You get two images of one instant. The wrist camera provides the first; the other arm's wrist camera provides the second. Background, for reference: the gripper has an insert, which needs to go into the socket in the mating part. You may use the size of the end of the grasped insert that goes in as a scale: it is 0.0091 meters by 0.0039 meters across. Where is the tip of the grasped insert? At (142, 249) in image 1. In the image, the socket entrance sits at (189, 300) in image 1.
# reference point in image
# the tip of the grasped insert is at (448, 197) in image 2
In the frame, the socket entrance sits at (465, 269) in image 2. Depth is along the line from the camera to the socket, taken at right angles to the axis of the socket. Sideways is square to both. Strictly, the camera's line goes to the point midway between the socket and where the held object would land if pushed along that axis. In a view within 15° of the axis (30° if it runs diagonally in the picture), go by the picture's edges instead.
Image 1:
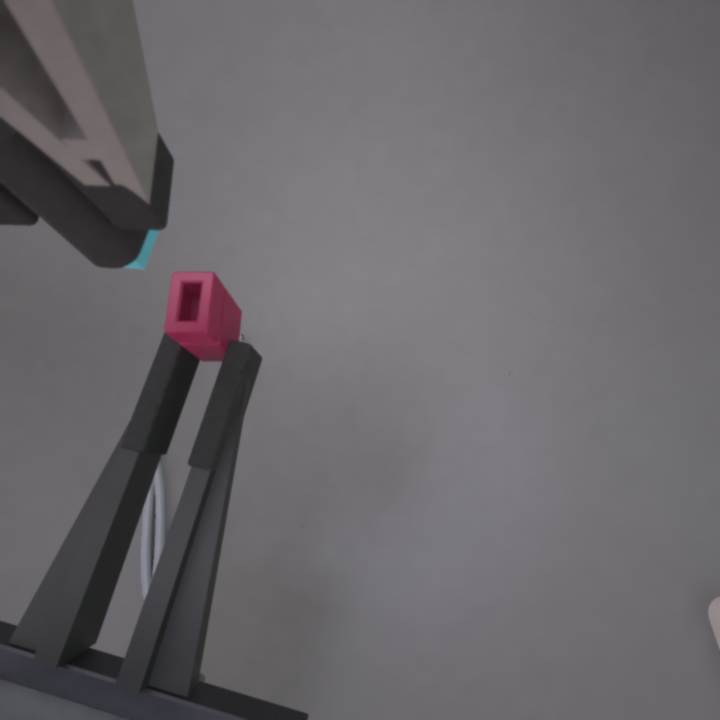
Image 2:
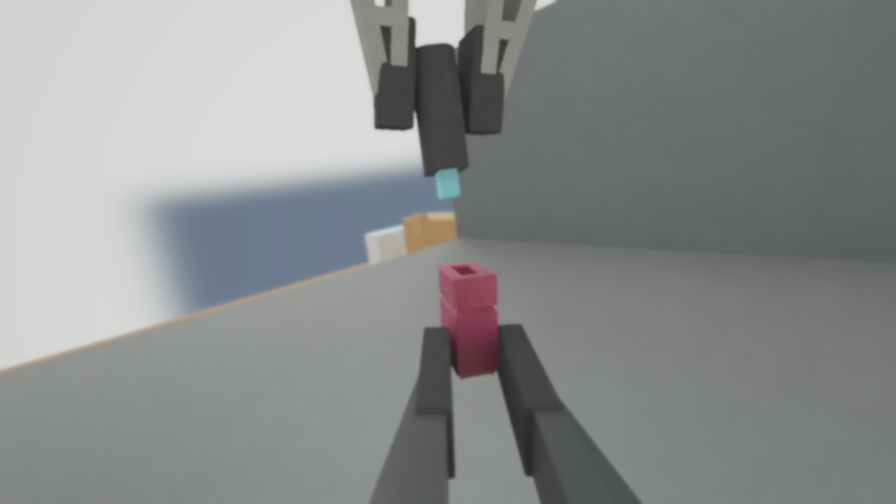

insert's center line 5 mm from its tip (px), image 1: (127, 232)
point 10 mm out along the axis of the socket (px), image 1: (169, 280)
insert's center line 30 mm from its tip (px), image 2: (431, 62)
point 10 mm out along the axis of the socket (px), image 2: (464, 226)
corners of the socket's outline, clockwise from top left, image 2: (451, 266), (468, 264), (480, 272), (462, 274)
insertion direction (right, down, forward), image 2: [0.05, 0.98, 0.19]
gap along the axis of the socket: 17 mm
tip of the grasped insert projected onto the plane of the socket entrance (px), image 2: (451, 267)
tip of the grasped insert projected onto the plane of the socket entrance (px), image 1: (179, 289)
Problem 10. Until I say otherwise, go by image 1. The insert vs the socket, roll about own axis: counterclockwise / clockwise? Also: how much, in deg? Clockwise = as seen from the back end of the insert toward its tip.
clockwise, 6.8°
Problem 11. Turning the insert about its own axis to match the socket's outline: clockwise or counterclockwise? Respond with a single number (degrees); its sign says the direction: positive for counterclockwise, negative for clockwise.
6.8
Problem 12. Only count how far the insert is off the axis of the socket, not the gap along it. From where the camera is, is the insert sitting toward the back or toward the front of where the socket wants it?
back
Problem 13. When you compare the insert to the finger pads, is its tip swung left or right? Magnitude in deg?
right, 7.7°
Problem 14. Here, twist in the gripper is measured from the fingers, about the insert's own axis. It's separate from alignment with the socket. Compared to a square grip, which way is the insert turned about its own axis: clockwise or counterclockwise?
clockwise
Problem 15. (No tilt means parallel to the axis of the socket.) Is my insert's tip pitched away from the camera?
No.
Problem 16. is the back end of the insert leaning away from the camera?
yes
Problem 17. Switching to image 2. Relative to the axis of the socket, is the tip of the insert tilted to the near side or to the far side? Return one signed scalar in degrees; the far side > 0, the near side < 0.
-4.3
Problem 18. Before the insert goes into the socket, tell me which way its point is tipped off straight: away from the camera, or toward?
Toward
